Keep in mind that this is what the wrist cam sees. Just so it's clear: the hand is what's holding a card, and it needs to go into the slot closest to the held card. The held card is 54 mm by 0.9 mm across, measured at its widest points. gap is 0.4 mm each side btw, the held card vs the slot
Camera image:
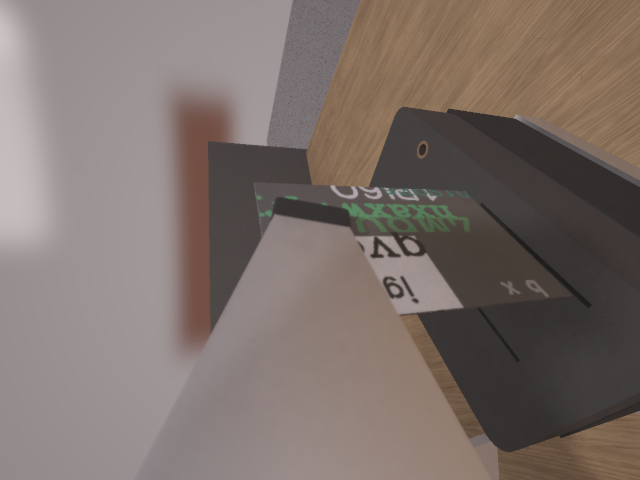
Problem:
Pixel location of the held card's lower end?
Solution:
(508, 235)
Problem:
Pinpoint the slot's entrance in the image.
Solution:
(526, 246)
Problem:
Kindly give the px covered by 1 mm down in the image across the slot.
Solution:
2.6
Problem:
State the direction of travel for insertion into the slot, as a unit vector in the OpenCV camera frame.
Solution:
[0.94, -0.02, 0.33]
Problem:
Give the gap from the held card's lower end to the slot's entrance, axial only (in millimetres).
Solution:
13 mm
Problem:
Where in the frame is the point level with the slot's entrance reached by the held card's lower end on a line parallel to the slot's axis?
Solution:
(535, 234)
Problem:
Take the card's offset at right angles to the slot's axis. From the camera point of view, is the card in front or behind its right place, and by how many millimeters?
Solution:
In front, 4 mm
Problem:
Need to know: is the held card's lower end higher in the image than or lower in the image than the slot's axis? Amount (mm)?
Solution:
higher, 4 mm
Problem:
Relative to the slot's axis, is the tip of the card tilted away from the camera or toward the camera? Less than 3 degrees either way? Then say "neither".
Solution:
neither
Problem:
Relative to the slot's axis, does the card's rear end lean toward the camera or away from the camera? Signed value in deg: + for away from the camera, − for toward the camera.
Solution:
+1
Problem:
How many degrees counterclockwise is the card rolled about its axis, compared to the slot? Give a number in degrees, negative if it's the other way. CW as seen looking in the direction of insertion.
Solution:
0
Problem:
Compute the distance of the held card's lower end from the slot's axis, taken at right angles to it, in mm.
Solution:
6 mm
